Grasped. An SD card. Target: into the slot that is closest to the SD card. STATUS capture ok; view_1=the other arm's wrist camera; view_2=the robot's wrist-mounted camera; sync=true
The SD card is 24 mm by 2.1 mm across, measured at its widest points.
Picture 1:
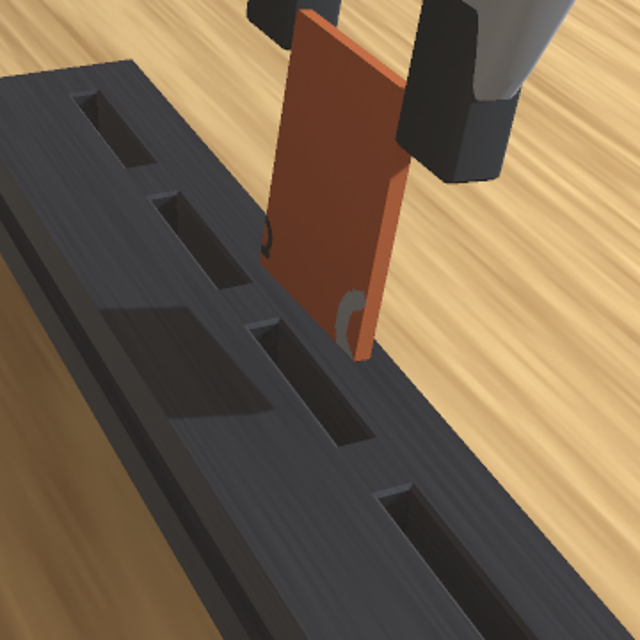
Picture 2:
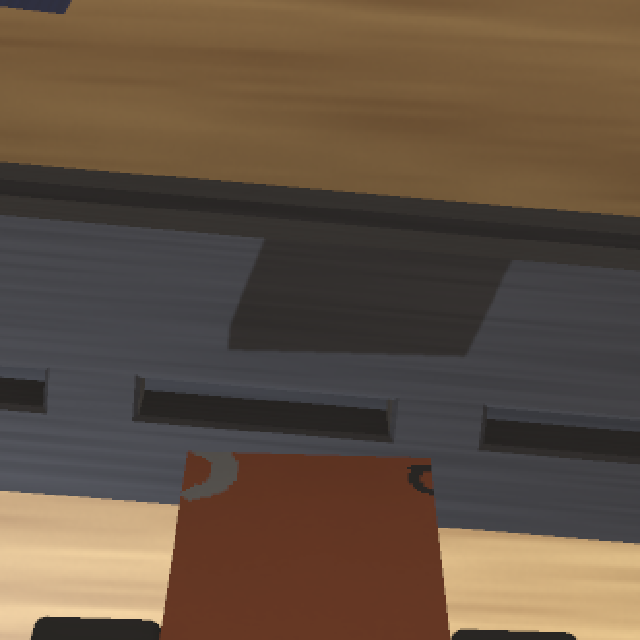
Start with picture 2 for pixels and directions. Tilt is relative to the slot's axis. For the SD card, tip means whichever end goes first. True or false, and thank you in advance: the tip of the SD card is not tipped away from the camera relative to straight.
True
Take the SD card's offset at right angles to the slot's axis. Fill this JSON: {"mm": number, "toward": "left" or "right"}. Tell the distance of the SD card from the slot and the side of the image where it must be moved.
{"mm": 4.7, "toward": "left"}
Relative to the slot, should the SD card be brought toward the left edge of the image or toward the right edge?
It should be brought toward the left edge.
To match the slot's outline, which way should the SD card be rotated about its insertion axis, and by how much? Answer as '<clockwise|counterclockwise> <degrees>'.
clockwise 3
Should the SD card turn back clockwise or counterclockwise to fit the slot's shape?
clockwise
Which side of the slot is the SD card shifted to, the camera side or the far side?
The far side, 2.8 mm.
